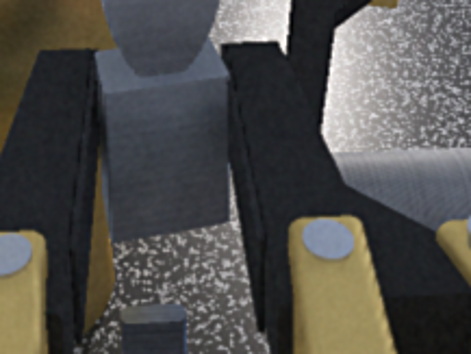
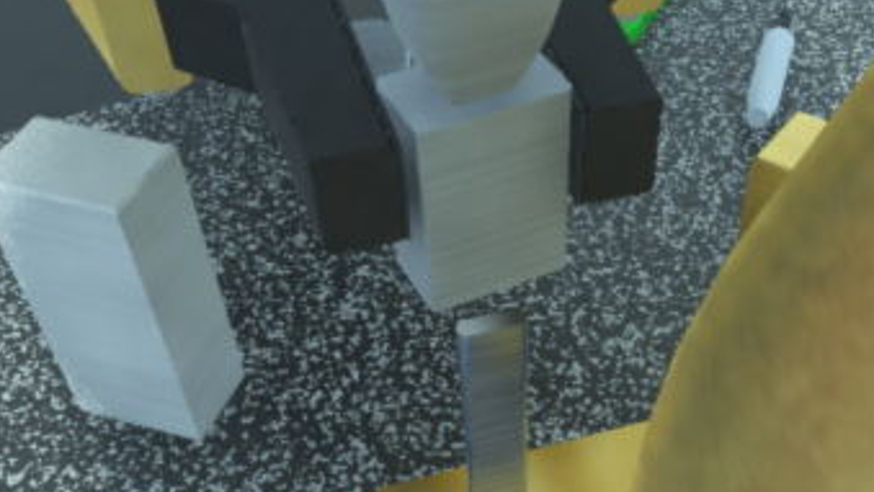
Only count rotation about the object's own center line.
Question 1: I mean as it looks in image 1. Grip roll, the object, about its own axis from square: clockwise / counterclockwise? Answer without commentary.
counterclockwise

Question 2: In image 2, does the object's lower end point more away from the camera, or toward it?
away
